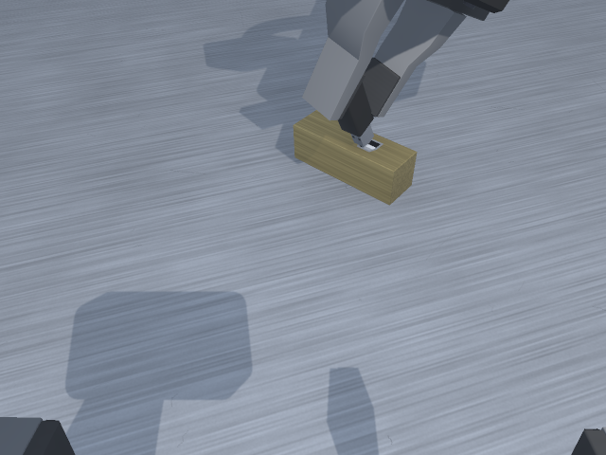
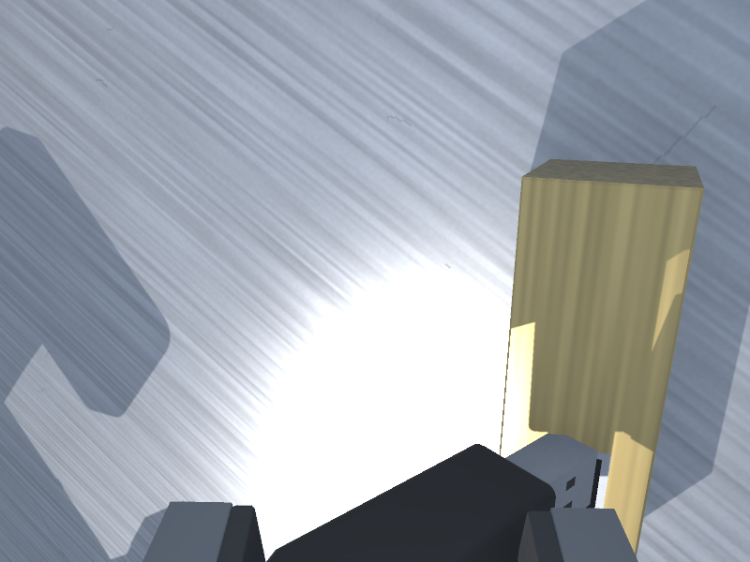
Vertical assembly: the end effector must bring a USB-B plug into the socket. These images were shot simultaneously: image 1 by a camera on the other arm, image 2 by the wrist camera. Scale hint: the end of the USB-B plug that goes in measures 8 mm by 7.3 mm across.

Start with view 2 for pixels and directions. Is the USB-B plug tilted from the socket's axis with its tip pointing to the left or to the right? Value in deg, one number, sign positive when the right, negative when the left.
25

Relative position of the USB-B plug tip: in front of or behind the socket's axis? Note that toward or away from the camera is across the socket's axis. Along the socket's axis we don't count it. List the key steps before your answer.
View 2: tip at (569, 463), socket at (568, 478)
View 1: tip at (363, 139), socket at (368, 144)
Let g be the gap along the axis, d the offset away from view 2's camera, and s the offset to the right in view 2
s ≈ -0.3 mm
In view 2 it looks -1.8 mm out along the axis: 0.58 g + 0.81 d = -1.8
In view 1 it looks 2.4 mm out along the axis: 0.82 g - 0.35 d + 0.45 s = 2.4
Solving: g = 1.6 mm, d = -3.4 mm
Answer: in front
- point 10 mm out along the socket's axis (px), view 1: (370, 126)
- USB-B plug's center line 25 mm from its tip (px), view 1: (351, 106)
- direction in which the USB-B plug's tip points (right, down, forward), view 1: [0.31, 0.40, 0.86]
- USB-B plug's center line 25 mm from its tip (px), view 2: (433, 553)
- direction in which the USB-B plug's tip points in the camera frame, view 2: [0.77, -0.19, 0.60]
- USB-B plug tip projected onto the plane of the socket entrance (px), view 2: (571, 456)
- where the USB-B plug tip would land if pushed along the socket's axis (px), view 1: (363, 142)

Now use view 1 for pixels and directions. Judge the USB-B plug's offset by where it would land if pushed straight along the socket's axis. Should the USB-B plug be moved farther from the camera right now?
No

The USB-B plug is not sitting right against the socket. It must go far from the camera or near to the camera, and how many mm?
Near to the camera, by 1.9 mm.

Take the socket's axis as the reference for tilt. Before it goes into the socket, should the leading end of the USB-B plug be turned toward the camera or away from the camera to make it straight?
toward

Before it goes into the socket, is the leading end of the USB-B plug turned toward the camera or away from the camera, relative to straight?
away
